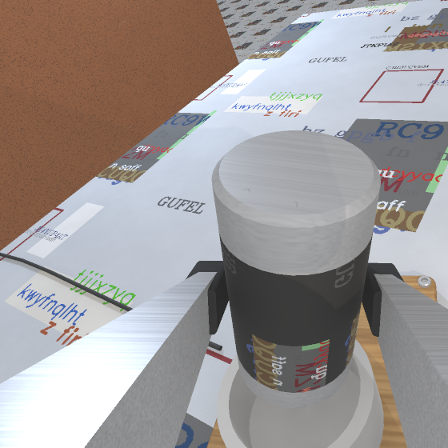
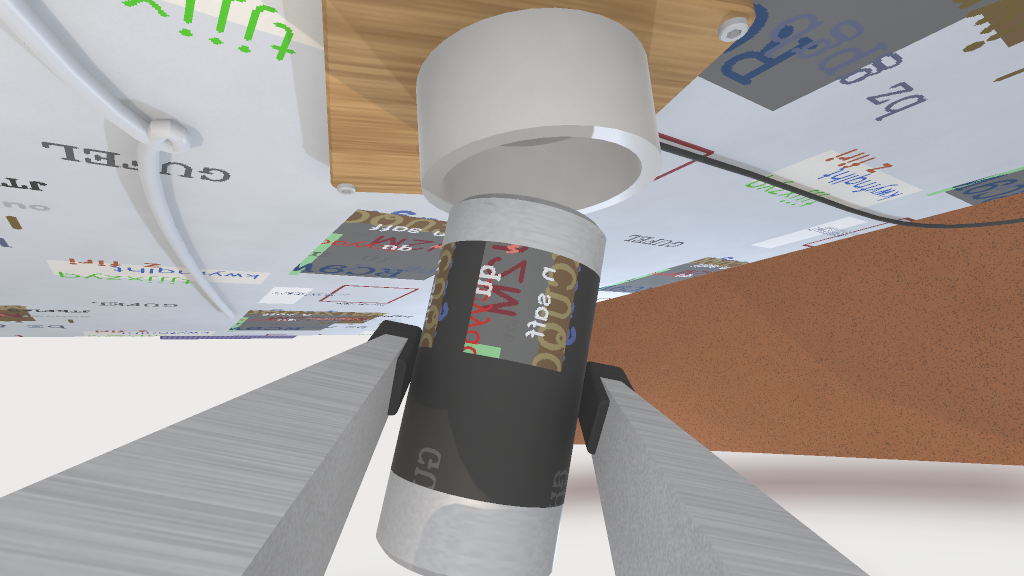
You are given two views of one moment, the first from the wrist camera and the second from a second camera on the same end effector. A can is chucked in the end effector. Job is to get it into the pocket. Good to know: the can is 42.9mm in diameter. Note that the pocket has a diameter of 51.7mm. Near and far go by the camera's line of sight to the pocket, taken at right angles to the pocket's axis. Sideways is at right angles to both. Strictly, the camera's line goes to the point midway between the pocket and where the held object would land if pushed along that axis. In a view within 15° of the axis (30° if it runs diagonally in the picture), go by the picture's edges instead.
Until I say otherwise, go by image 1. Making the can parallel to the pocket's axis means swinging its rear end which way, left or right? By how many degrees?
Left, 14 deg
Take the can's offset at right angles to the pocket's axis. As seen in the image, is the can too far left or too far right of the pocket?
Too far right
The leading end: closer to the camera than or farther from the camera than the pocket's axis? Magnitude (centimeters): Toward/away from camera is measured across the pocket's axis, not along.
Farther, 0.62 cm
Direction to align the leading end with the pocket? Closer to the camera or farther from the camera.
Closer
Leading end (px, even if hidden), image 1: (295, 355)
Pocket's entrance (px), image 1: (293, 387)
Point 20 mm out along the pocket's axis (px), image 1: (277, 359)
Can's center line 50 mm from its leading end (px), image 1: (295, 264)
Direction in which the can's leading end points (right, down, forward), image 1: [-0.02, 0.77, 0.63]
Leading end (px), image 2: (528, 223)
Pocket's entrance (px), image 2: (540, 184)
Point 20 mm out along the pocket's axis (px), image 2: (548, 258)
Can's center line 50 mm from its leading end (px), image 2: (492, 408)
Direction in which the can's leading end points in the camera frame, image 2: [0.19, -0.96, 0.20]
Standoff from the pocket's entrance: 0.77 cm
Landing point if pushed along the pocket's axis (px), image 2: (526, 196)
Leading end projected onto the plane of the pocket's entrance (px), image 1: (300, 366)
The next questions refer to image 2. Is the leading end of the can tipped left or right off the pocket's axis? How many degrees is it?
Right, 16 deg
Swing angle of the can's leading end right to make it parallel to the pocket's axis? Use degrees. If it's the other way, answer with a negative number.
-16
